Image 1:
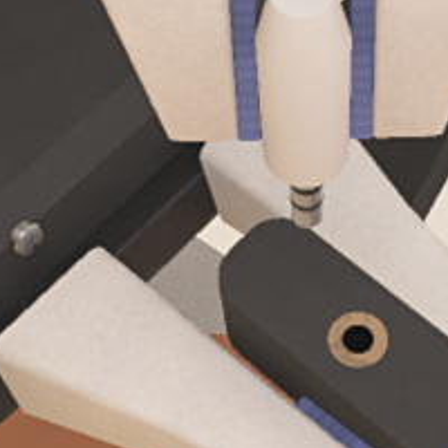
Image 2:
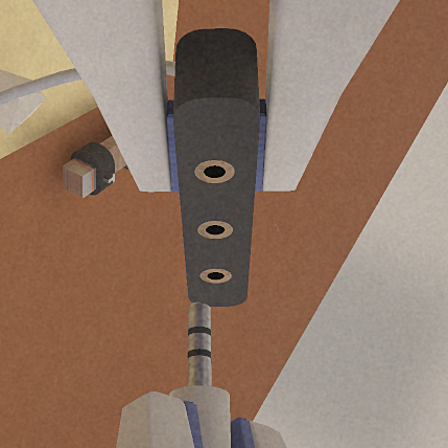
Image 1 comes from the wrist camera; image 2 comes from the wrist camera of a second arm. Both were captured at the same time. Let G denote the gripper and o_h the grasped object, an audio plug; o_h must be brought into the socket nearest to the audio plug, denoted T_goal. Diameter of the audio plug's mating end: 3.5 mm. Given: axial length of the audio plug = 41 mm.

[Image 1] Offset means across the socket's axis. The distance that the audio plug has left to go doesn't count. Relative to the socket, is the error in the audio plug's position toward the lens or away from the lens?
Away from the lens
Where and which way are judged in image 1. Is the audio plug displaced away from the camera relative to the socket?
Yes
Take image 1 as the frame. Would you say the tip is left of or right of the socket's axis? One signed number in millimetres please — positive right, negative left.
-5.5
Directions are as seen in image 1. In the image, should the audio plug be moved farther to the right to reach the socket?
Yes
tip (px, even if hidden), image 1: (307, 216)
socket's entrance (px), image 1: (357, 339)
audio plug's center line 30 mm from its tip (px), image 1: (303, 60)
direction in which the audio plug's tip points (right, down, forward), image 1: [0.04, 0.55, 0.83]
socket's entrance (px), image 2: (214, 171)
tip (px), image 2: (199, 305)
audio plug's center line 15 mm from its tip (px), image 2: (199, 402)
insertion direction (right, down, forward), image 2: [0.02, -0.82, 0.57]
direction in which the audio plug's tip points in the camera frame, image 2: [0.01, -0.83, 0.56]
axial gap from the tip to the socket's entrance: 29.1 mm
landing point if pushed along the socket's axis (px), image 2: (200, 155)
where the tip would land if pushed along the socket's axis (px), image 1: (313, 327)
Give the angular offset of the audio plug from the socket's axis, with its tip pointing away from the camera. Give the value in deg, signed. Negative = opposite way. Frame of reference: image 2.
-1
